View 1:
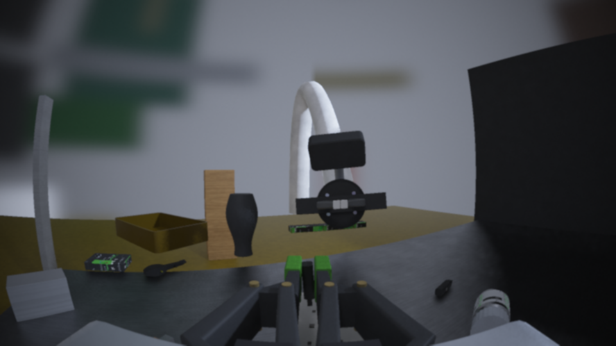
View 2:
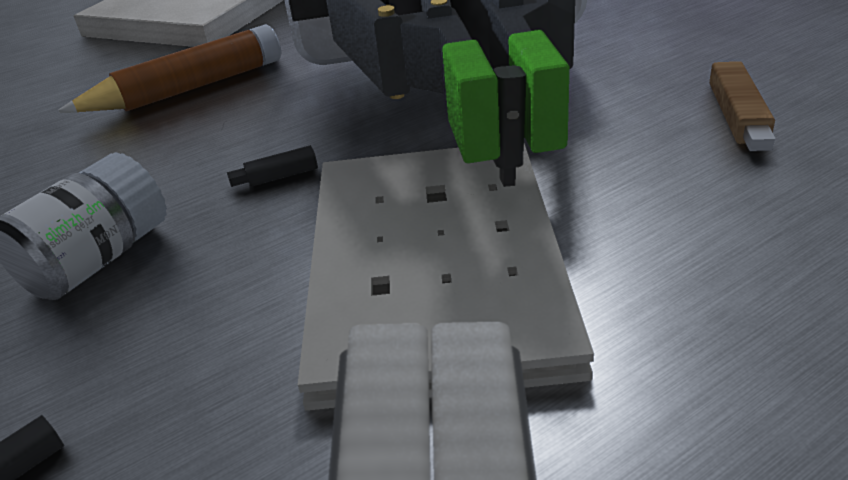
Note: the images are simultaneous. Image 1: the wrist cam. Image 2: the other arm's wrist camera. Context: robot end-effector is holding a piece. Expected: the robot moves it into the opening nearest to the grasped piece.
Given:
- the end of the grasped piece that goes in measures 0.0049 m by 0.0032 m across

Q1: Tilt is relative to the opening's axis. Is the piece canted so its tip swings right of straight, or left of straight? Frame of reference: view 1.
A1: Right
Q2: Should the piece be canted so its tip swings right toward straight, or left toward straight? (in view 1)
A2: Left
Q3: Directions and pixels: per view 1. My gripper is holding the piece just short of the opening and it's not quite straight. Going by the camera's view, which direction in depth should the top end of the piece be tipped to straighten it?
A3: Away from the camera
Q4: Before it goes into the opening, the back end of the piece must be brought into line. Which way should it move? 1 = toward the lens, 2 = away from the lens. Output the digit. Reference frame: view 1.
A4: 2
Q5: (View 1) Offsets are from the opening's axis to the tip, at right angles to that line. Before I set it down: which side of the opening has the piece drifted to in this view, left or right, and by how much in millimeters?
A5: Left, 1.4 millimeters
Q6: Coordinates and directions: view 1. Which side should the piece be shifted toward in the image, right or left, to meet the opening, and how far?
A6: Right, 1.4 mm
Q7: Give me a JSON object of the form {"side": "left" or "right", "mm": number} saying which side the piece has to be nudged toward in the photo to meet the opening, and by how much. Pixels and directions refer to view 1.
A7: {"side": "right", "mm": 1.4}
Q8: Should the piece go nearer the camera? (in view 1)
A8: Yes
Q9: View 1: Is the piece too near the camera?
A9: No
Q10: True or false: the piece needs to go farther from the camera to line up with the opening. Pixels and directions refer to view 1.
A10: False
